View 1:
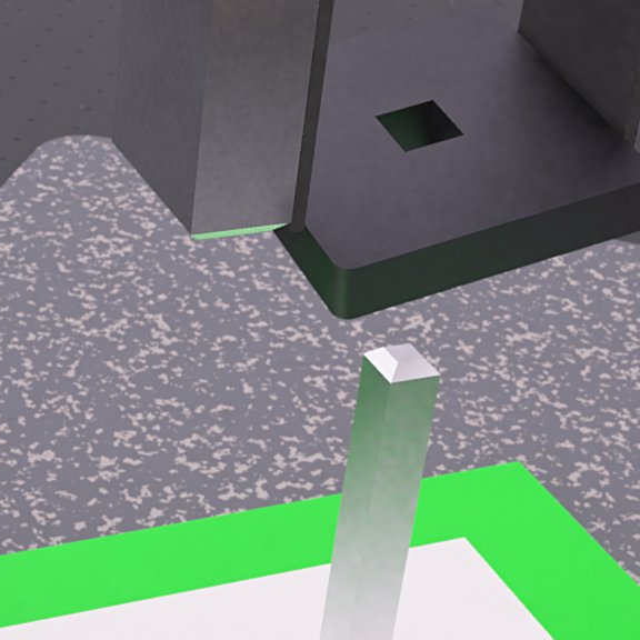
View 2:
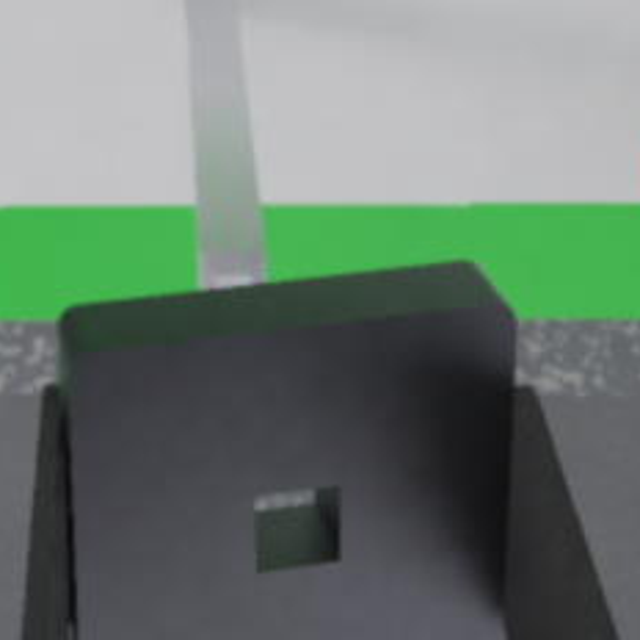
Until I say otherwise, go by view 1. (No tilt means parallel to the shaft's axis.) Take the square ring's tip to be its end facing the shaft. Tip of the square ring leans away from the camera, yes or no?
Yes

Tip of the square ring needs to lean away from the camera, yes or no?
No

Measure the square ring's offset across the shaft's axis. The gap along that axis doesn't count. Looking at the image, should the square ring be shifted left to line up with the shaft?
No

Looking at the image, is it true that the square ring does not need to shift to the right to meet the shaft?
No

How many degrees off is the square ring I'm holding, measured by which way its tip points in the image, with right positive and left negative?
4°

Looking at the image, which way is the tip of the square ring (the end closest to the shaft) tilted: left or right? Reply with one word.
right

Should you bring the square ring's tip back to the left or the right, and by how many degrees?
The left, 4°

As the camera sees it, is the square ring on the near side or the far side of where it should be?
the near side

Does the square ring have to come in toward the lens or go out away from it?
out
